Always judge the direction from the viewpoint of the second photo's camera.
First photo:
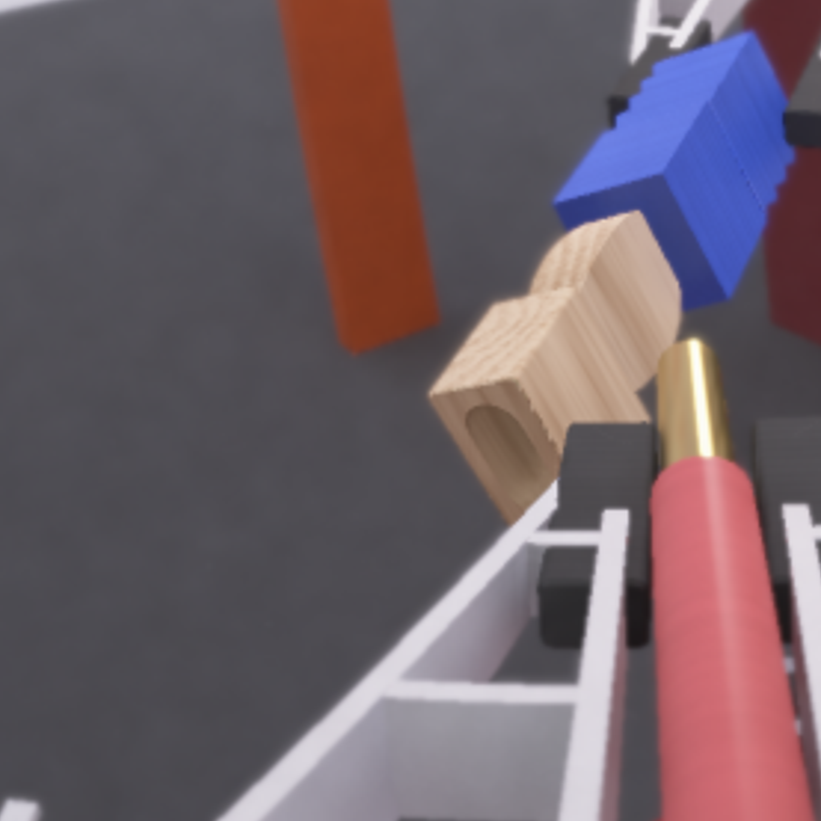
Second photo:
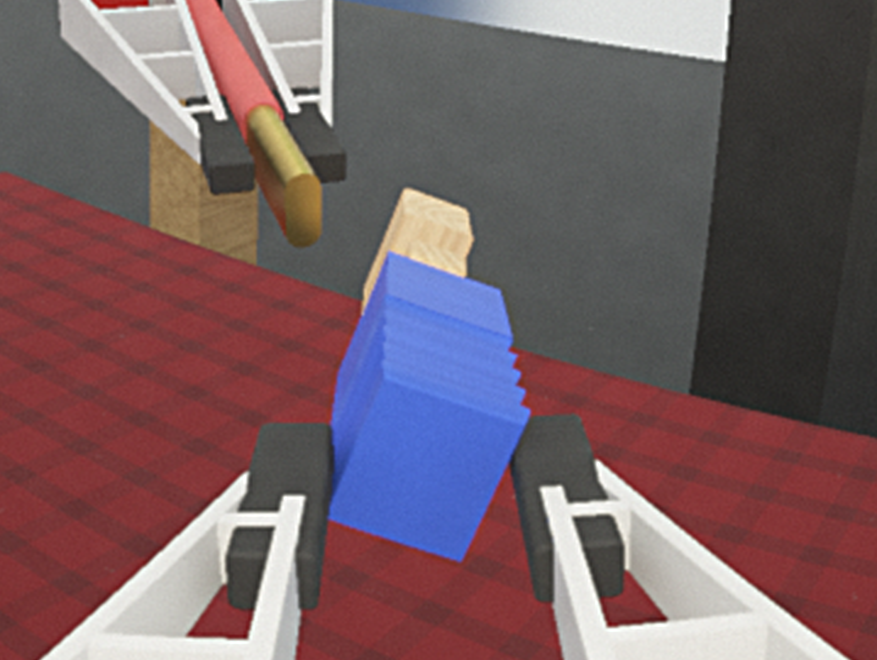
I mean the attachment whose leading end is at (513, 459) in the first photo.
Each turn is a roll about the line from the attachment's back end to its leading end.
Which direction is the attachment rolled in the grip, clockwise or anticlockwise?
Clockwise
